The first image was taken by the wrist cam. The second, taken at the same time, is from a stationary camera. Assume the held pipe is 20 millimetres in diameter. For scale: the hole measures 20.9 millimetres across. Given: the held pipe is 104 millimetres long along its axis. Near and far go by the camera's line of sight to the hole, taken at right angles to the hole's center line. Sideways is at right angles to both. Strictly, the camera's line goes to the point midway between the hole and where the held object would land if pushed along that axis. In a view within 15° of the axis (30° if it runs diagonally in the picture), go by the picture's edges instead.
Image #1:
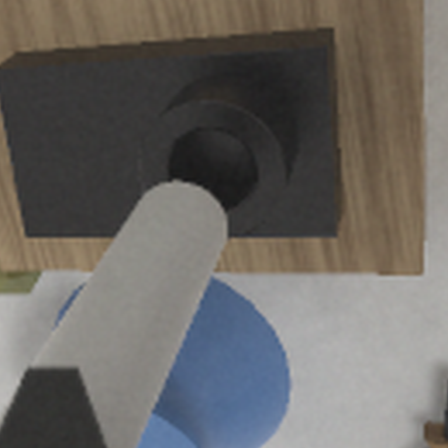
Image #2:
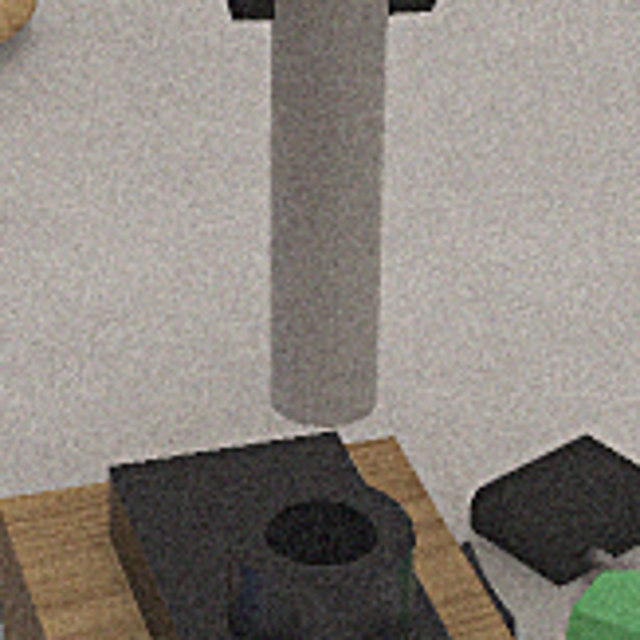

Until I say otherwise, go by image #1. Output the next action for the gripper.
It's lined up and straight, so guide it straight in.

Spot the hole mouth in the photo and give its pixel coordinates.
(210, 172)

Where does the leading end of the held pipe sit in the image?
(180, 225)

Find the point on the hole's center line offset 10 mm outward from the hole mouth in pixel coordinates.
(200, 189)

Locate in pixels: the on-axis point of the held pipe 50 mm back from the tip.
(111, 352)

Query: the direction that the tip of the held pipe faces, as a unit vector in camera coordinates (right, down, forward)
[0.32, -0.44, 0.84]

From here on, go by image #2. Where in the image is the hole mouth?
(321, 529)

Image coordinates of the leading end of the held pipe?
(323, 396)

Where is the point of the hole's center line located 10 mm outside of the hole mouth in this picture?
(322, 485)

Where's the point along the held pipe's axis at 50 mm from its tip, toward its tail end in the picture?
(327, 156)

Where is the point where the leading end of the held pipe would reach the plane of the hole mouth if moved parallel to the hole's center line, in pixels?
(321, 529)

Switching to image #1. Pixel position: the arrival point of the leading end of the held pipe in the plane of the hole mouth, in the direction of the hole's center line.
(210, 172)
